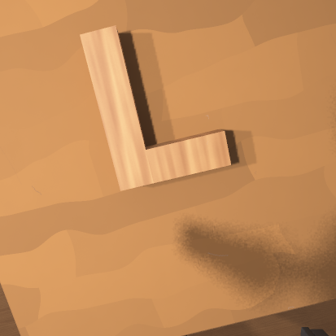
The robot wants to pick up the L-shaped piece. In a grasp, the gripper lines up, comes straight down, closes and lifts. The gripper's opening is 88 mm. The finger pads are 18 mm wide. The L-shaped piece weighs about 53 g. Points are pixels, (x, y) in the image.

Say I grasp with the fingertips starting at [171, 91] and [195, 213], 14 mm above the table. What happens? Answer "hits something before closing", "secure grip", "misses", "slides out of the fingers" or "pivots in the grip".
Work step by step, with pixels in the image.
Way in: clear.
The fingers overlap it by 10 mm from their tips.
Width at the pads: 23 mm
Once gripped, the pads press on it head-on.
Weight: about 53 g
Center of mass: [142, 127], 36 mm horizontally from the middle of where it's gripped
The pads can hold that.
Answer: secure grip
